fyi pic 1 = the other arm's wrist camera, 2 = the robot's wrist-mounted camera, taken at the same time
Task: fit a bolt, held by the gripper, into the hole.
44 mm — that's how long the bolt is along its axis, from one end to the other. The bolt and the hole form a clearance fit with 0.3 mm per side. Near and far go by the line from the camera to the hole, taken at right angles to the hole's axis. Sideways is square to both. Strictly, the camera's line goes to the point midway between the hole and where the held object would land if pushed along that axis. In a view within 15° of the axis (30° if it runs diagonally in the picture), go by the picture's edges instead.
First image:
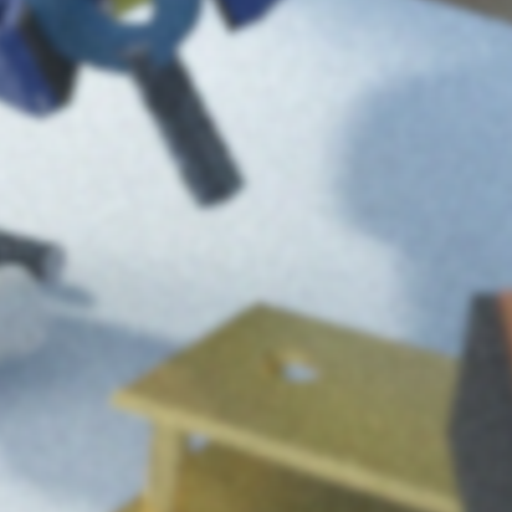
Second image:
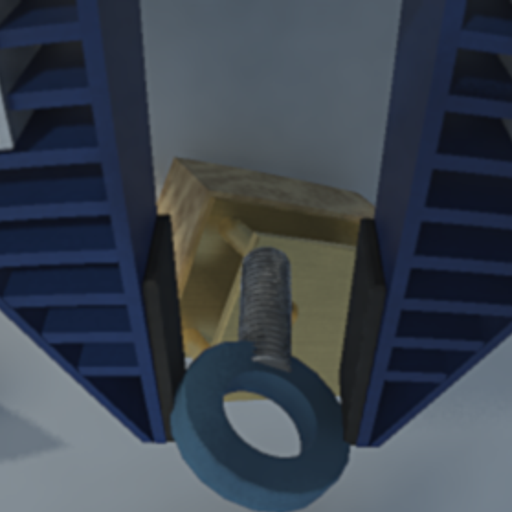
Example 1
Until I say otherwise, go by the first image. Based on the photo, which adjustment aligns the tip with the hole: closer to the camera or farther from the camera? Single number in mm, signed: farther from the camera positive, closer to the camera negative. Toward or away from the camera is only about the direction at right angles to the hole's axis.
-23.7
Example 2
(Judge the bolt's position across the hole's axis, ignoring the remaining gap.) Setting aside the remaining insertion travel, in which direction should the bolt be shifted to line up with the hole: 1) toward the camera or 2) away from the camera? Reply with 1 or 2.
1
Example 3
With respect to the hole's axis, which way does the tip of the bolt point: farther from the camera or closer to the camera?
Farther
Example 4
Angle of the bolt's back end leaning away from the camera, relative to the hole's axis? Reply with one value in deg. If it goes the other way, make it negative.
-7.6
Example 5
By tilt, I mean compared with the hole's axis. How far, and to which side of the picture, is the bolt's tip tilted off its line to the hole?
31.2° to the right
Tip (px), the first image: (221, 195)
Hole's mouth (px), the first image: (289, 364)
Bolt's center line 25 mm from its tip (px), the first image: (137, 33)
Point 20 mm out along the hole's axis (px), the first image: (309, 209)
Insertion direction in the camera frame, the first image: [-0.09, 0.94, 0.32]
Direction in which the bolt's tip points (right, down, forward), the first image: [0.45, 0.83, 0.34]
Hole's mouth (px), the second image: (280, 318)
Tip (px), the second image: (266, 264)
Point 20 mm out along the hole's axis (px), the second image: (337, 375)
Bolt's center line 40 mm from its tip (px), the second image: (262, 471)
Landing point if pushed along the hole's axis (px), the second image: (228, 230)
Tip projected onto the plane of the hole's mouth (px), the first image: (211, 284)
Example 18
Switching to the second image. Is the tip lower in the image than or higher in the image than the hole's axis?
Higher
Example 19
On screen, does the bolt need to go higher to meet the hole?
No
